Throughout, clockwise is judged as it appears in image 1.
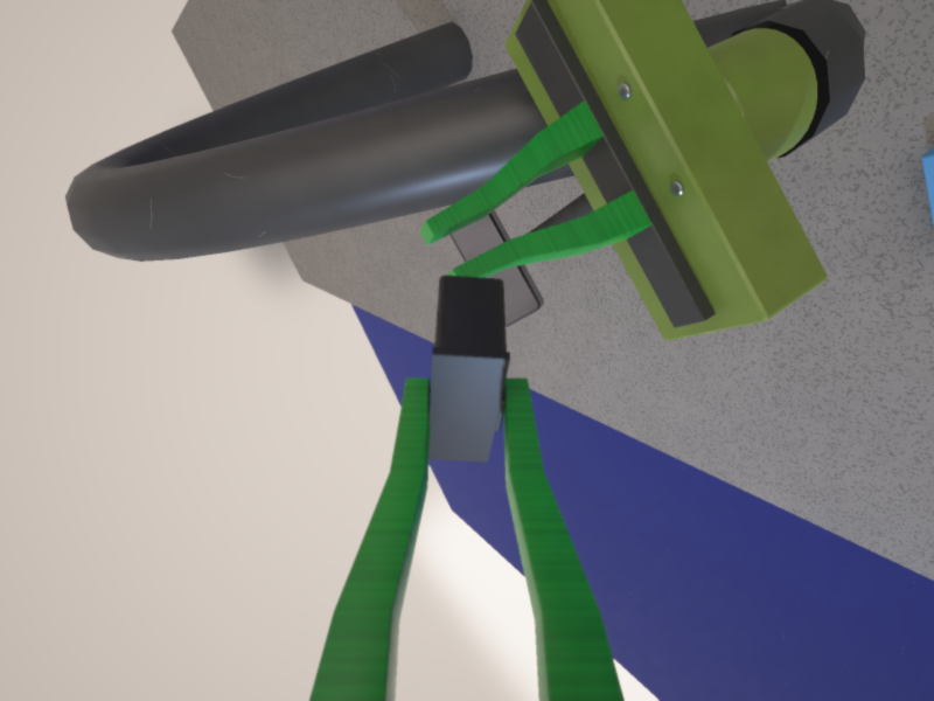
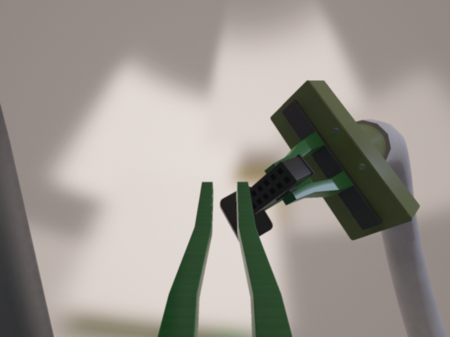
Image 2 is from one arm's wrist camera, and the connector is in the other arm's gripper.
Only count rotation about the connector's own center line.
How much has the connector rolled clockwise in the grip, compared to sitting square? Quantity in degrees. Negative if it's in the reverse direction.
4
